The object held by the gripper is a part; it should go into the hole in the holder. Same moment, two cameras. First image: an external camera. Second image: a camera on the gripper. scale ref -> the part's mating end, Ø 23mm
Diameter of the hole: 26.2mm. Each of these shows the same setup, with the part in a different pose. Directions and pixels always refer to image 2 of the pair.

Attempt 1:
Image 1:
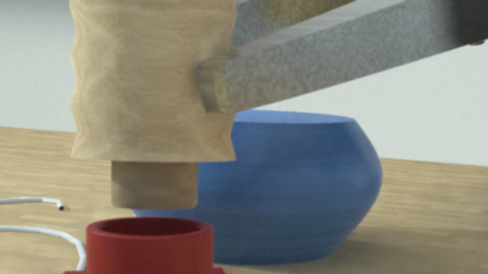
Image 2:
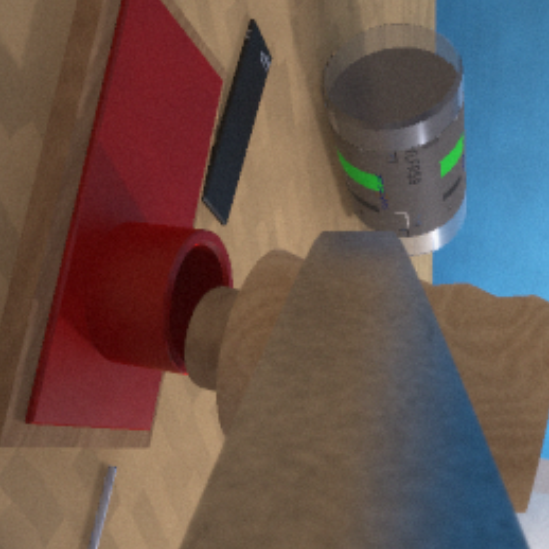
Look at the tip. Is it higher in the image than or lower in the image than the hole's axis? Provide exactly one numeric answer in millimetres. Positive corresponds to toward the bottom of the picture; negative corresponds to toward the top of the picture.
7.1
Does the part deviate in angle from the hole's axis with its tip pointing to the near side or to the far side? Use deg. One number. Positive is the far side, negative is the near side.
1
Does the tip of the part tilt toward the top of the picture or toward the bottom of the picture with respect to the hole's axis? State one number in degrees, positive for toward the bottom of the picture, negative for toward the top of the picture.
-4
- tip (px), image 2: (210, 336)
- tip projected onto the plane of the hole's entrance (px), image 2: (192, 333)
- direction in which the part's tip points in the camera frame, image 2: [-0.95, -0.20, 0.25]
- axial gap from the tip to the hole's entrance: 4.3 mm

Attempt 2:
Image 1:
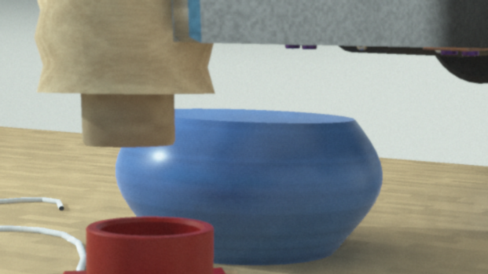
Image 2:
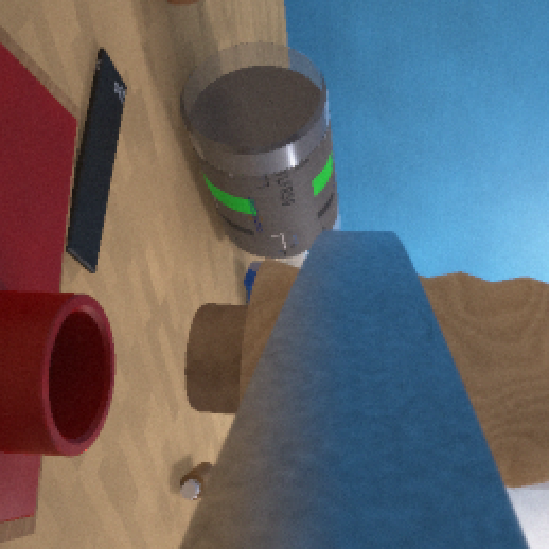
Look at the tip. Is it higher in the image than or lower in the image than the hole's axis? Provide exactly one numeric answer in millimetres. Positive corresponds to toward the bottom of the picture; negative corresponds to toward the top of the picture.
-4.7
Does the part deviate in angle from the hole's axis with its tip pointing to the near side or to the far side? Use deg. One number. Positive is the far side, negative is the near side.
-1
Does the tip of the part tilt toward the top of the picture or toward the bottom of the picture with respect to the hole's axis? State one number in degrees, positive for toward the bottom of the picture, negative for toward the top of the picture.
-2
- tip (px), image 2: (200, 357)
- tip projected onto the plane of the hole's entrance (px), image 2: (97, 352)
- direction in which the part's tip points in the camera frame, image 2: [-1.00, -0.08, 0.04]
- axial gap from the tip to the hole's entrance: 22.3 mm

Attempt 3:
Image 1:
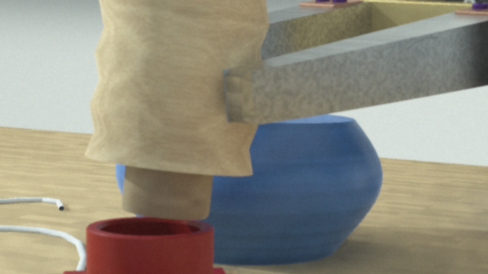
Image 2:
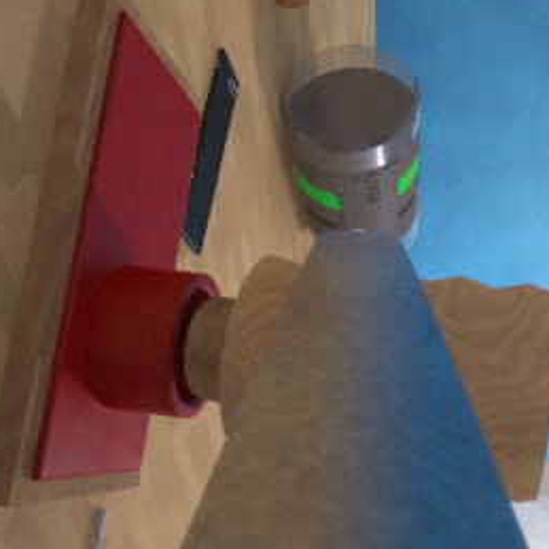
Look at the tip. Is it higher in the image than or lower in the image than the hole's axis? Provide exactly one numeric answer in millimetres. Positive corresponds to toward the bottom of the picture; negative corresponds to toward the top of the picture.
0.0
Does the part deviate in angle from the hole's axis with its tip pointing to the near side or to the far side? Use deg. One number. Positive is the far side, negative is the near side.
6
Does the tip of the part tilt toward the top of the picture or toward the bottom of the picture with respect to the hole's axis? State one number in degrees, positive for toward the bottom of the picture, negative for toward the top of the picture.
-1
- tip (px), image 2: (208, 347)
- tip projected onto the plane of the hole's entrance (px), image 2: (193, 345)
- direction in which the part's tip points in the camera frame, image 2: [-0.96, -0.13, 0.23]
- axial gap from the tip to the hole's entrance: 3.5 mm

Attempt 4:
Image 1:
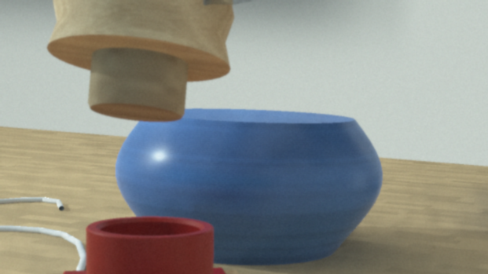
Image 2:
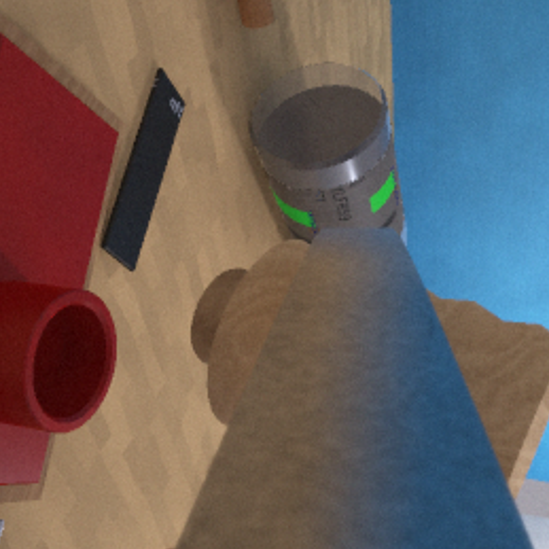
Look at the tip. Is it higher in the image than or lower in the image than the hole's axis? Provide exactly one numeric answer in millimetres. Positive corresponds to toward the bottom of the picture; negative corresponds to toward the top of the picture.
-15.4
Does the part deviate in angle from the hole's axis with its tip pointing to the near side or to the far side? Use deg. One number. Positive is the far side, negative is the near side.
7
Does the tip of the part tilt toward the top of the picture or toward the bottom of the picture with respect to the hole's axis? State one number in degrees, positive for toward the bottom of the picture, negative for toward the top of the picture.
-13
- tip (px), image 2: (222, 314)
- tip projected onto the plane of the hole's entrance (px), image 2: (101, 298)
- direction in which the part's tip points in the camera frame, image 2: [-0.87, -0.35, 0.34]
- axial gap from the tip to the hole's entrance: 31.1 mm

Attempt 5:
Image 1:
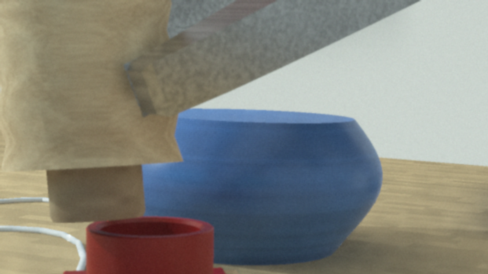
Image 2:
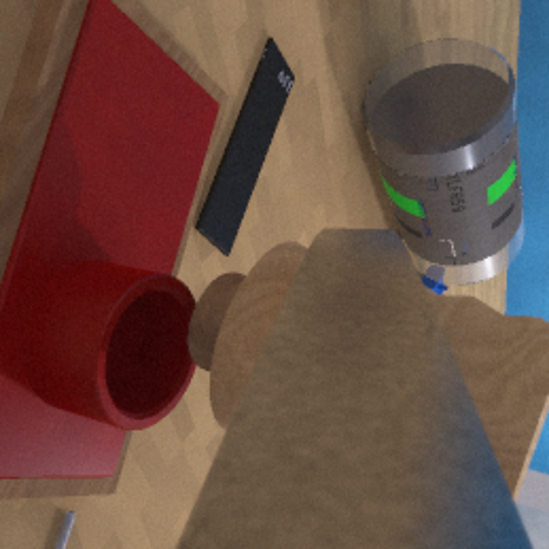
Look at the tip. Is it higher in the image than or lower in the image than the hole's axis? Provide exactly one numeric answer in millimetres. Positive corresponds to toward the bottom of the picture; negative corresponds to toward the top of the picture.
-10.2
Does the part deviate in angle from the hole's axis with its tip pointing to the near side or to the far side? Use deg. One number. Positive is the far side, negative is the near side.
-4
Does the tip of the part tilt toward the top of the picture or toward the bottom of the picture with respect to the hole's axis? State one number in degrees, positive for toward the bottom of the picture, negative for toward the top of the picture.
-6
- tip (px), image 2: (217, 319)
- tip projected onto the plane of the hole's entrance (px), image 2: (203, 316)
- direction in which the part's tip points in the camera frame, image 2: [-0.90, -0.31, 0.31]
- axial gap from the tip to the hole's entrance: 4.0 mm

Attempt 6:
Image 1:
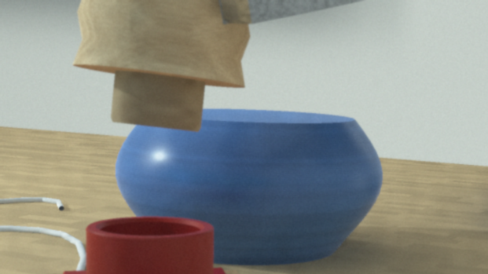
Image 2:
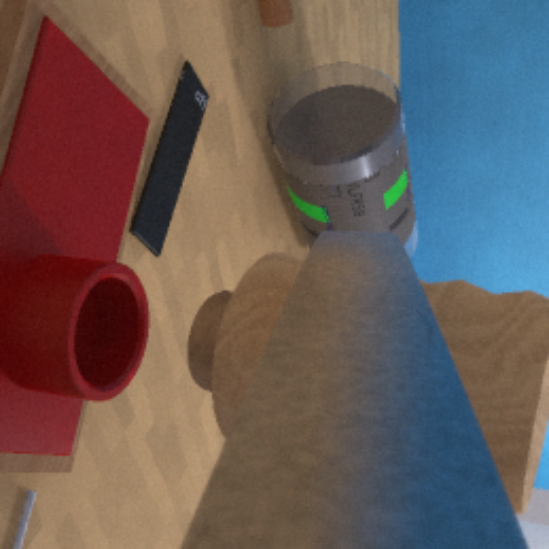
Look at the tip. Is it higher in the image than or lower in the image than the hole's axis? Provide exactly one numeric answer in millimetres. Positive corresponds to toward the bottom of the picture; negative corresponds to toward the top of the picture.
-1.7
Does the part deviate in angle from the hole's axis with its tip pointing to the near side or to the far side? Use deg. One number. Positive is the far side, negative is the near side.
6
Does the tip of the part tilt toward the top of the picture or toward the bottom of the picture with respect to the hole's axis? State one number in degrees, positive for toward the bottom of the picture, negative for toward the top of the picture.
-3
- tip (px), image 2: (215, 340)
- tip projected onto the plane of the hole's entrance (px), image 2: (111, 325)
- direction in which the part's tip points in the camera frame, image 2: [-0.93, -0.18, 0.33]
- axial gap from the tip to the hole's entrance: 26.7 mm
